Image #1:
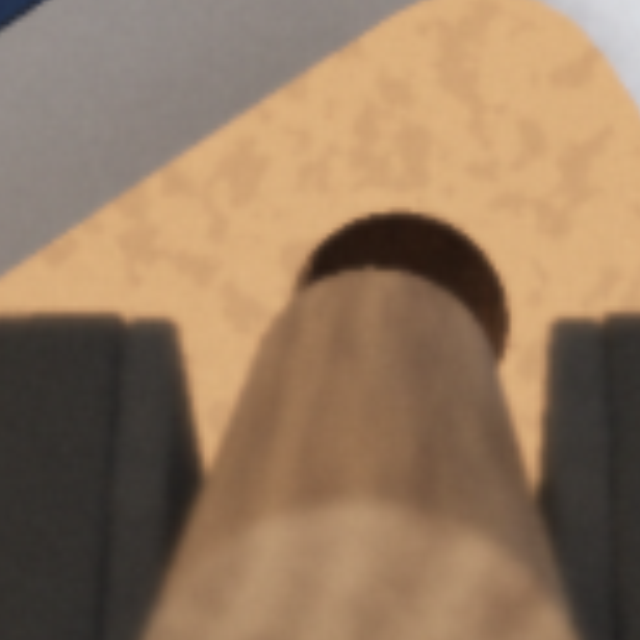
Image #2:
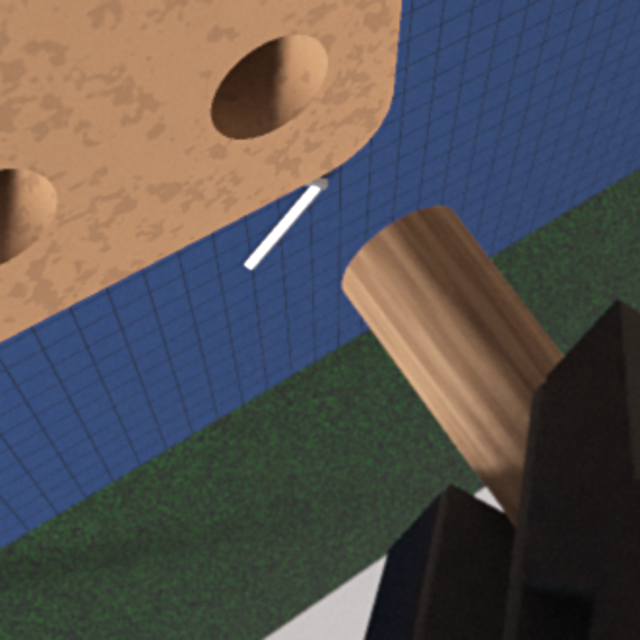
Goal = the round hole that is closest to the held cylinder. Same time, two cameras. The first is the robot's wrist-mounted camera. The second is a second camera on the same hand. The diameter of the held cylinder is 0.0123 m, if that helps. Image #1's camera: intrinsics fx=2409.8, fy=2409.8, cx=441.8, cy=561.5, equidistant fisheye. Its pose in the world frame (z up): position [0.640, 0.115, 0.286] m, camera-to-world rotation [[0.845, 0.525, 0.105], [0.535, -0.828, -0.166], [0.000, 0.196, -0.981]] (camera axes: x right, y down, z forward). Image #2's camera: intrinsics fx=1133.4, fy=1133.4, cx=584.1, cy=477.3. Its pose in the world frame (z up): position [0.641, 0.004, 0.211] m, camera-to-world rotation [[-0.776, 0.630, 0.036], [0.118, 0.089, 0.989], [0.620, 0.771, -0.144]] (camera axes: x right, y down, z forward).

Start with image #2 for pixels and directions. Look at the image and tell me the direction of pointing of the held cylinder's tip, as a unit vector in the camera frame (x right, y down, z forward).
[-0.59, -0.79, 0.16]
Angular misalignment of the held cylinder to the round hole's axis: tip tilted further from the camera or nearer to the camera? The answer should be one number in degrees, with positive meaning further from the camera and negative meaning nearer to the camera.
1
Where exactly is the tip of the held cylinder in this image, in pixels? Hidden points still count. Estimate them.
(400,253)
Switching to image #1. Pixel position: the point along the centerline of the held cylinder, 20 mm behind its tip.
(370,473)
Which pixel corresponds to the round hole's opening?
(397,322)
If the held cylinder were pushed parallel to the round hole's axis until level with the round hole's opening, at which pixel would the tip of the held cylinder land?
(384,346)
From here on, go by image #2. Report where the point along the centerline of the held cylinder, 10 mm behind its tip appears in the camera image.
(464,338)
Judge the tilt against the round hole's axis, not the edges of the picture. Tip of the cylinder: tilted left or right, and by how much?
Right by 2°
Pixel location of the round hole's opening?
(270,88)
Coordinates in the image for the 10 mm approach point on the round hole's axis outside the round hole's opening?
(333,166)
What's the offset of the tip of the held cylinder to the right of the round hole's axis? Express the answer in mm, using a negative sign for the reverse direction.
0
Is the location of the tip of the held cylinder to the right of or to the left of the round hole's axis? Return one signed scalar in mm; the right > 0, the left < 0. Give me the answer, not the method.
0
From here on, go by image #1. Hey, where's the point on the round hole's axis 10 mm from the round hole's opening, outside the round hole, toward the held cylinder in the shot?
(394,341)
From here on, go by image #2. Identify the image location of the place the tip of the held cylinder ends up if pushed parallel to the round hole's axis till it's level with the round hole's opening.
(263,82)
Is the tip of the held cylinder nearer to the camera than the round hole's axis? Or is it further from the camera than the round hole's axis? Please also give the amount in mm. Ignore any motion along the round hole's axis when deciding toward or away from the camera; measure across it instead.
2 mm nearer
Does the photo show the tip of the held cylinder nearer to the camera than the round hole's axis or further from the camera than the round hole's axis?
nearer
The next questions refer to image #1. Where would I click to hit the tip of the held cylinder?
(374,394)
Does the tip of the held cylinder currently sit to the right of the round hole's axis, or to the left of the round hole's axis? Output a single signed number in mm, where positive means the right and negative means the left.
-1
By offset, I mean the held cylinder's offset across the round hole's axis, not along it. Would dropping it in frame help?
No
